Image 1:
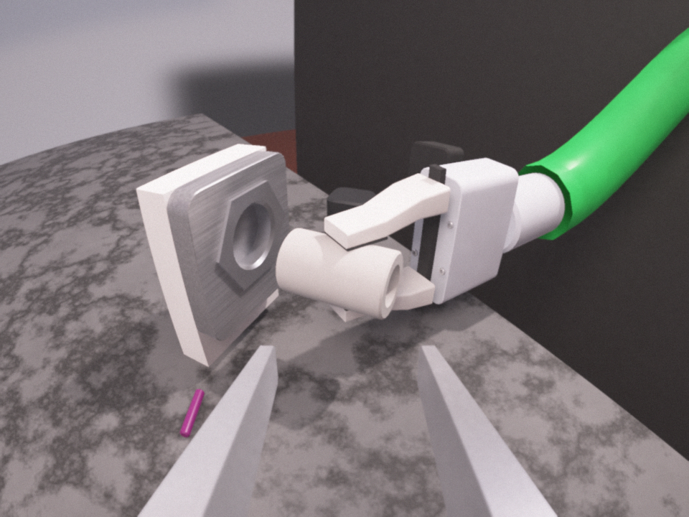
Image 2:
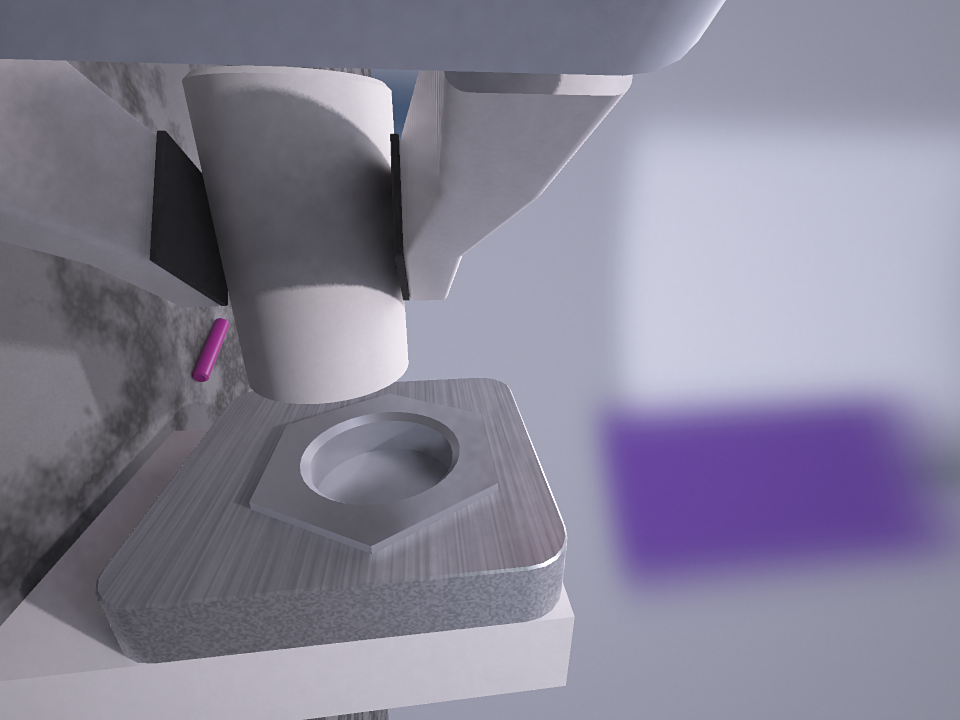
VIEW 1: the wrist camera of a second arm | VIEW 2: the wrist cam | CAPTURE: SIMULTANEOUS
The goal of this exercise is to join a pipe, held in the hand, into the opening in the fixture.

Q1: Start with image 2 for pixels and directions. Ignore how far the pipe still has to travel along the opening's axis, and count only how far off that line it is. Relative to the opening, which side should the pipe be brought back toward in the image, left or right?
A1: Right
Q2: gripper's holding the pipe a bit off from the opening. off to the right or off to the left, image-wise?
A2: to the left
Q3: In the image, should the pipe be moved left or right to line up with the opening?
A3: Right
